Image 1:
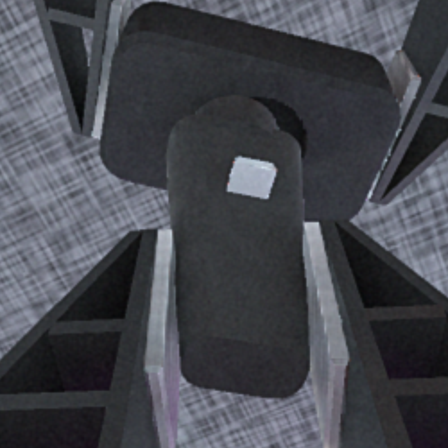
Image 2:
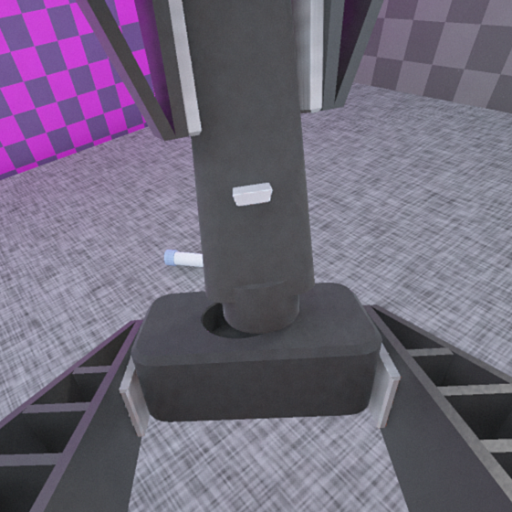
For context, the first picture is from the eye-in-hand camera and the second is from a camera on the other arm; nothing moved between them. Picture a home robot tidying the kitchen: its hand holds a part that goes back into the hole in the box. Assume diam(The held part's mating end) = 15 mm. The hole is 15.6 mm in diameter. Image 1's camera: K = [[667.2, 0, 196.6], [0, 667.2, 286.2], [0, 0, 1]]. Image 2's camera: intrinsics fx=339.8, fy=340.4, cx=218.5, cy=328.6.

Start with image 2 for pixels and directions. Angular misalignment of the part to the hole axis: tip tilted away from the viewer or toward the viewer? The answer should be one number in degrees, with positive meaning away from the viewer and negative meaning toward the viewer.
1

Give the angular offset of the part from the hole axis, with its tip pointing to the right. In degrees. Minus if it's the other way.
3

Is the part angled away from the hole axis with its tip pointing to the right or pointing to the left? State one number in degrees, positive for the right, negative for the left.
3
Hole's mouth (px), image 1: (257, 144)
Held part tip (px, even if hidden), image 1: (232, 137)
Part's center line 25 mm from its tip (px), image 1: (237, 225)
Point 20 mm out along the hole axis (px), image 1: (258, 211)
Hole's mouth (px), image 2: (240, 315)
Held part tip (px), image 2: (261, 312)
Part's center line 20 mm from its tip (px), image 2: (252, 211)
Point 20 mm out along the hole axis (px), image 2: (232, 215)
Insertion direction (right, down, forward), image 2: [0.10, 0.83, 0.55]
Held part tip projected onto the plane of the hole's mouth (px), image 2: (261, 314)
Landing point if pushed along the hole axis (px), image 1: (232, 136)
